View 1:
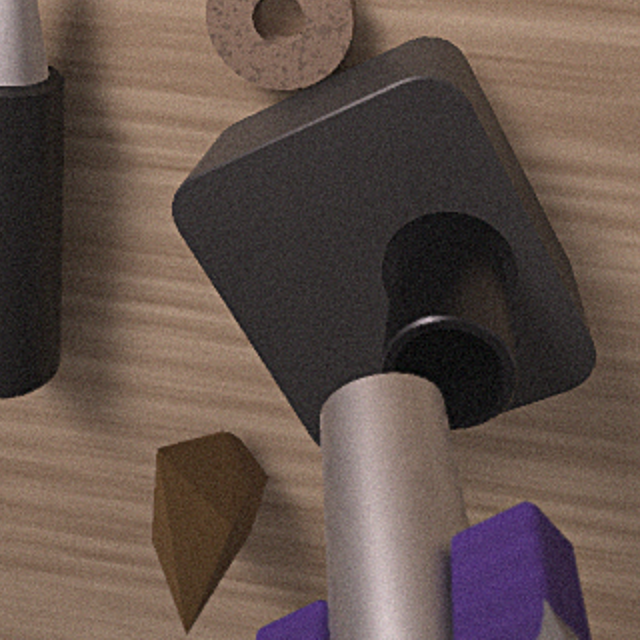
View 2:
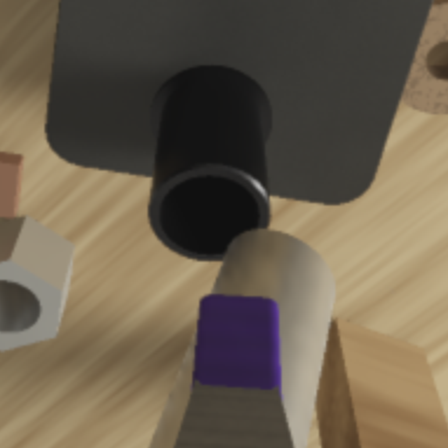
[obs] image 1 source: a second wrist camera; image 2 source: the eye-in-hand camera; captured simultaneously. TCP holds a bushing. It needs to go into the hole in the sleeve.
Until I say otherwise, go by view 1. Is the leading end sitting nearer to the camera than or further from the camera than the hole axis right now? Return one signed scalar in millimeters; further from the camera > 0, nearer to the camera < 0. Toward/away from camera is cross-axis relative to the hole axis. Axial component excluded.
-5.4

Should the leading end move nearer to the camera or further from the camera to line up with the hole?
Further

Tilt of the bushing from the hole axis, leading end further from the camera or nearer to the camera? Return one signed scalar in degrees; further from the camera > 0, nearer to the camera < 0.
-15

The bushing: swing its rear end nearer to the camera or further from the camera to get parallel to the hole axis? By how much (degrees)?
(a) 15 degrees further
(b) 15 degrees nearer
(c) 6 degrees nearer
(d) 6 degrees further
b

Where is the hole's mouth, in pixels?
(448, 376)

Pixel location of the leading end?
(382, 411)

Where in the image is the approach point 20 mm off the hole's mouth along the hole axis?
(448, 512)

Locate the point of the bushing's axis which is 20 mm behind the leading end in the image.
(408, 619)

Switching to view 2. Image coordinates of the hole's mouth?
(209, 216)

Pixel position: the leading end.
(279, 274)

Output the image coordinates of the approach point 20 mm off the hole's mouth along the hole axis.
(207, 344)

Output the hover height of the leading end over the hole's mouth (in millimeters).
12.7 mm

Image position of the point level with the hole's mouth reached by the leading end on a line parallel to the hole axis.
(271, 202)

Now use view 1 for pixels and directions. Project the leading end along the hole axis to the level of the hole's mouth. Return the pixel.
(391, 337)
